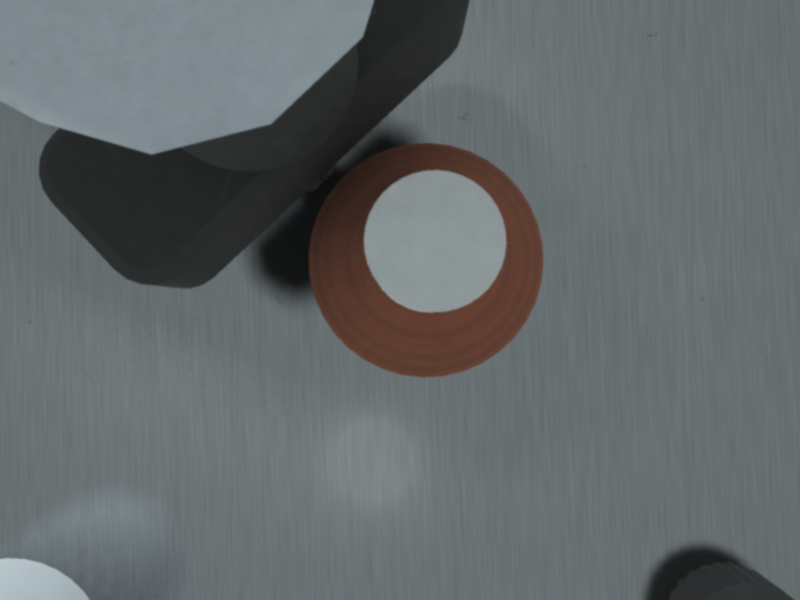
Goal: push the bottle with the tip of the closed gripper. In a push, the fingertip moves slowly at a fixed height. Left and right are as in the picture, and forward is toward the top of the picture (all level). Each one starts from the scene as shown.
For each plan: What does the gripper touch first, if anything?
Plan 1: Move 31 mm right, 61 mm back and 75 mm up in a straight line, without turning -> The bottle
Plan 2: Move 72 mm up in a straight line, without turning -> Nothing
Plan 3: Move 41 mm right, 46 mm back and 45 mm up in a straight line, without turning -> The bottle
